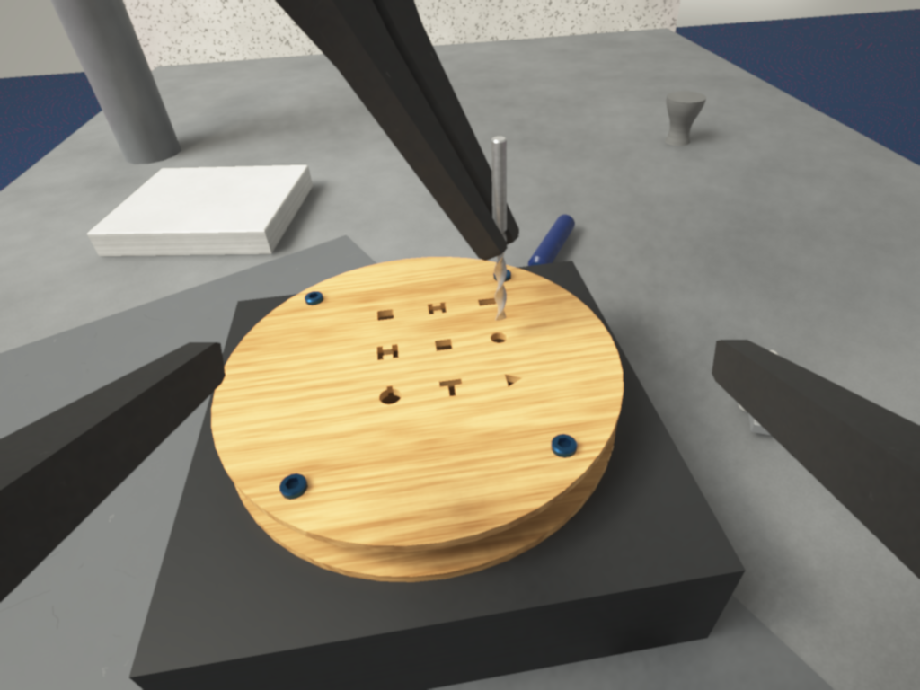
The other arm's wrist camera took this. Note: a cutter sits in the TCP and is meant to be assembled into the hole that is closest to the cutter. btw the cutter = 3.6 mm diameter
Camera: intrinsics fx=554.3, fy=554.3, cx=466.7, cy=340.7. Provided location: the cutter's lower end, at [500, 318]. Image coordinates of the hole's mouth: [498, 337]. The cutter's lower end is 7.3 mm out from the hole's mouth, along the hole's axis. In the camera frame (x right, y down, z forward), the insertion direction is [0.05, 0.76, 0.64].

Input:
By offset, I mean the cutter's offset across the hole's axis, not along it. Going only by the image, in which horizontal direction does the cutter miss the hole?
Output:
Rightward
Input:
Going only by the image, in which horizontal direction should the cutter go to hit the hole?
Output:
Leftward
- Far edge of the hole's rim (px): [498, 332]
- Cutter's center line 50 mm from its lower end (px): [499, 151]
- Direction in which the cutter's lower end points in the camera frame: [0.05, 0.76, 0.64]
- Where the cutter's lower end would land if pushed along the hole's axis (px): [500, 337]
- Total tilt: 0.1 degrees
